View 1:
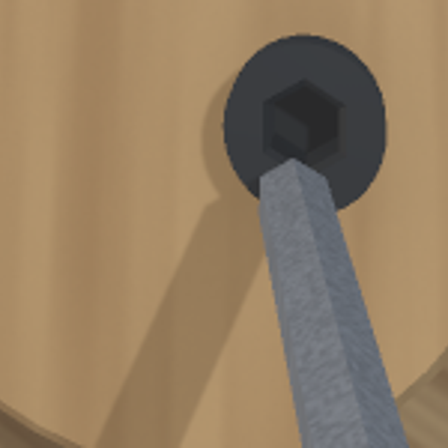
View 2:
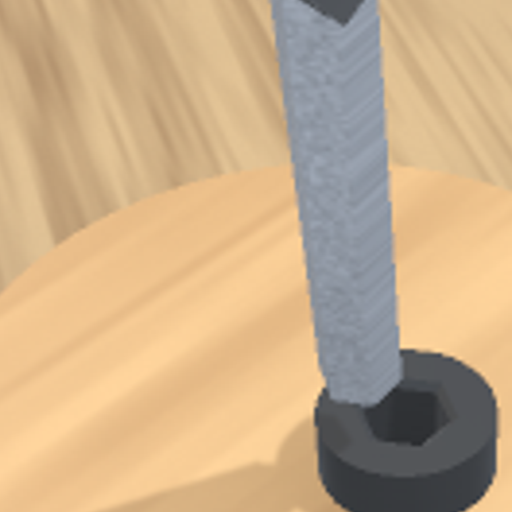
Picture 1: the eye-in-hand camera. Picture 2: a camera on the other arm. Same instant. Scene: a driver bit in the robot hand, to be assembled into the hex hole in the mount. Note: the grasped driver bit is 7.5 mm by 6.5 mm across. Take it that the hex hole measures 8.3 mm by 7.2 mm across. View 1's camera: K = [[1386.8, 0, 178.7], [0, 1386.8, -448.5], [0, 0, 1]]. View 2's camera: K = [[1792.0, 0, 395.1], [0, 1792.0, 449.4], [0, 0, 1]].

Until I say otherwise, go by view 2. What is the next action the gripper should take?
Tilt the driver bit's tail end 14° away from the viewer, pivoting on its tip. Shift the driver bit 4.0 mm to the right and 2.8 mm away from the viewer. Then guide it straight in.
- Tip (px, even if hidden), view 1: x=291, y=194
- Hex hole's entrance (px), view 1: x=304, y=129
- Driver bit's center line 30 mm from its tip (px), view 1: x=335, y=370
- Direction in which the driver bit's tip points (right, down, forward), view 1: [-0.03, 0.02, 1.00]
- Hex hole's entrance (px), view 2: x=405, y=410
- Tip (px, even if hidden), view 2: x=360, y=375
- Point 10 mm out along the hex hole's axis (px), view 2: x=403, y=328
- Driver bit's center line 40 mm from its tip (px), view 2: x=329, y=57
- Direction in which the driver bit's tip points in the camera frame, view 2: [0.04, 0.51, 0.86]
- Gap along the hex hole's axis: 7.2 mm
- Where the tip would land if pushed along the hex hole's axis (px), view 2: x=363, y=433
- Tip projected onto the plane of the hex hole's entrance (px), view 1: x=295, y=177
